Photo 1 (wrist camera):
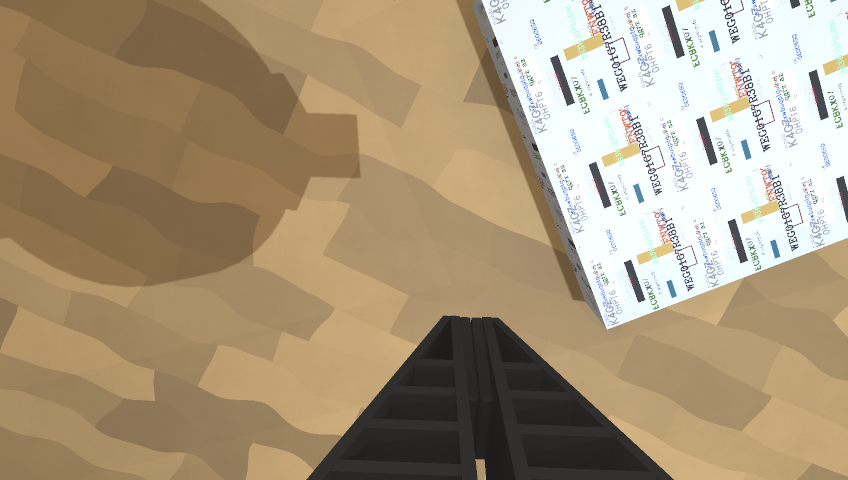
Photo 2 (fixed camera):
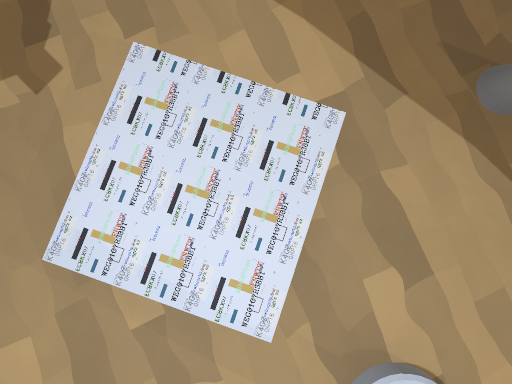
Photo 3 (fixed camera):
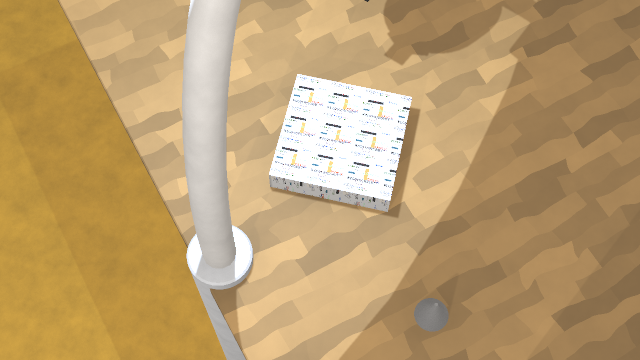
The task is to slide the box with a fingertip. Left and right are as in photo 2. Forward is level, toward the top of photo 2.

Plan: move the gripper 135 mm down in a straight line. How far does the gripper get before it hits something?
All the way
